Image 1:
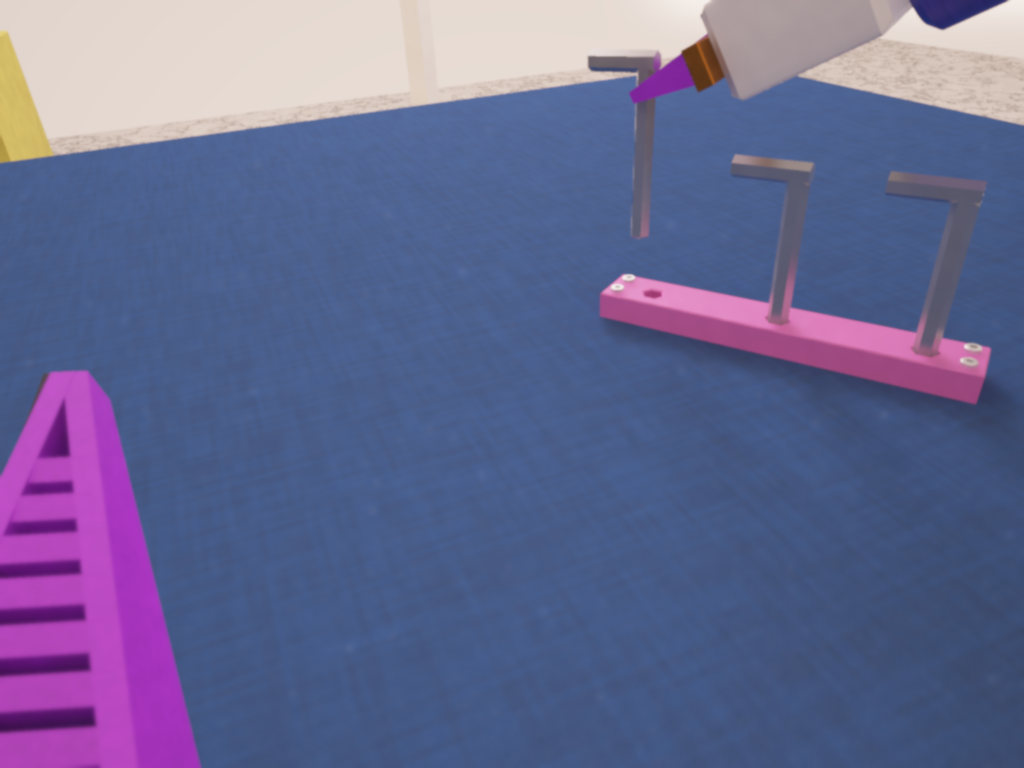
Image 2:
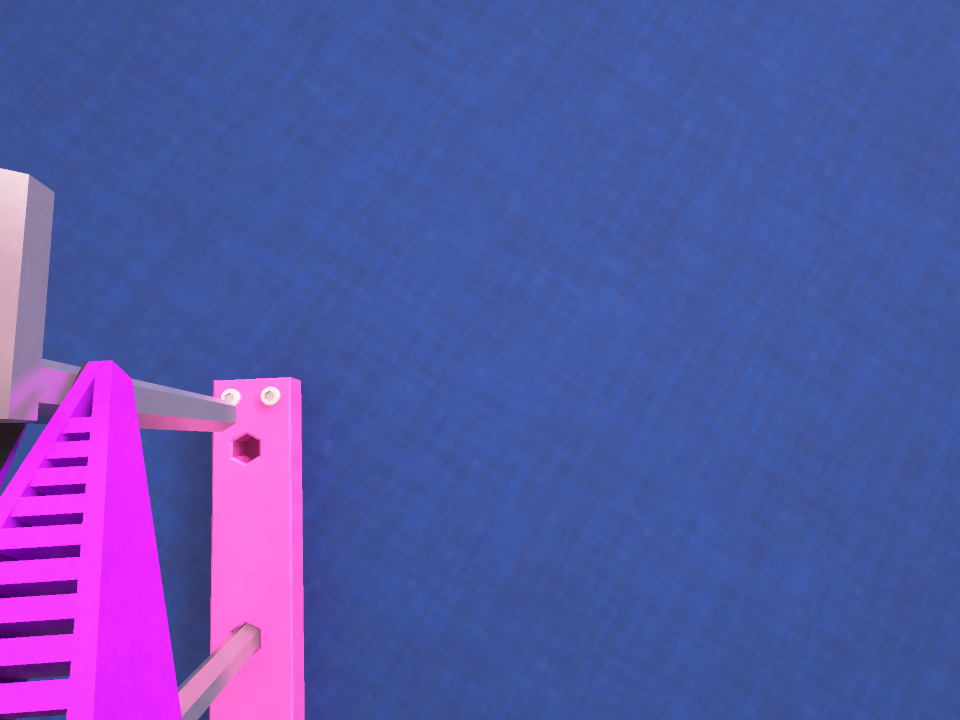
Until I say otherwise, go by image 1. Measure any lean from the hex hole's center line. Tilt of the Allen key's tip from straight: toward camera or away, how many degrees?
Toward, 4°
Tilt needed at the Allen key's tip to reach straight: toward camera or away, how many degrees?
Away, 4°
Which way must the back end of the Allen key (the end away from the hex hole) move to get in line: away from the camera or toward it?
Toward it
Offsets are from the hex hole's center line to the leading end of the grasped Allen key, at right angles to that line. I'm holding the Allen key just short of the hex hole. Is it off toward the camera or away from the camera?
It's off away from the camera.
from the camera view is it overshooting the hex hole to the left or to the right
to the left
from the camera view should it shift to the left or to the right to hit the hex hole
to the right
